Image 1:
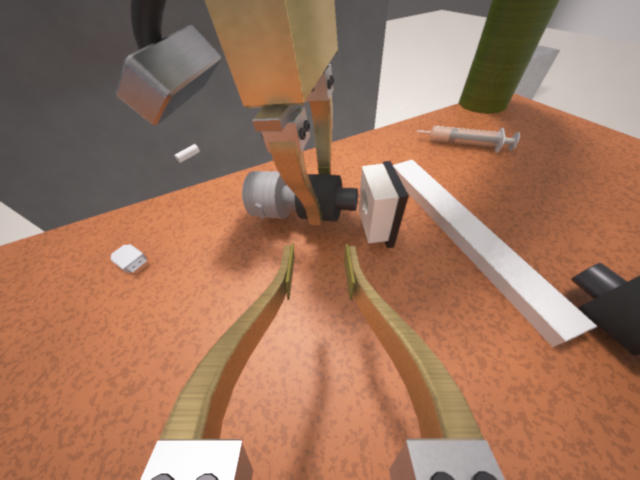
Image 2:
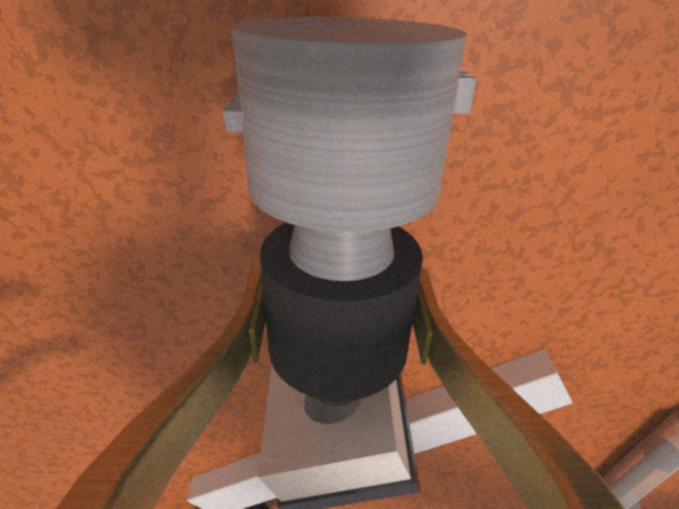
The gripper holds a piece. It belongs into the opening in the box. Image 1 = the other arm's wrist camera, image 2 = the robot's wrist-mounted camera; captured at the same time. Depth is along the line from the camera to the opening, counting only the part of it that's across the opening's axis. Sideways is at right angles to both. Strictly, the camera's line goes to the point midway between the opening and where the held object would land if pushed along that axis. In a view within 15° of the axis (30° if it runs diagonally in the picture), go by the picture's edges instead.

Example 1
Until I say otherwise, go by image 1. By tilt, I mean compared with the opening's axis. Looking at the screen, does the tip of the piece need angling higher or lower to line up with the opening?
Higher
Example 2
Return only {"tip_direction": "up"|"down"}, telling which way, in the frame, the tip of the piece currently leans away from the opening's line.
{"tip_direction": "down"}
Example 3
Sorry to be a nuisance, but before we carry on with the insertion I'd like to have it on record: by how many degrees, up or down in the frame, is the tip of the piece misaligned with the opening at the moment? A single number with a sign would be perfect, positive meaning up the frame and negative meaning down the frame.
-10°
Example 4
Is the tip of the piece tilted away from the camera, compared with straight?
No
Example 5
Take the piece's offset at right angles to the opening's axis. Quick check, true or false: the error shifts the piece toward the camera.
False
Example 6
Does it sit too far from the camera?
Yes.
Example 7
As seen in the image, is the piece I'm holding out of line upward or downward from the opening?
upward
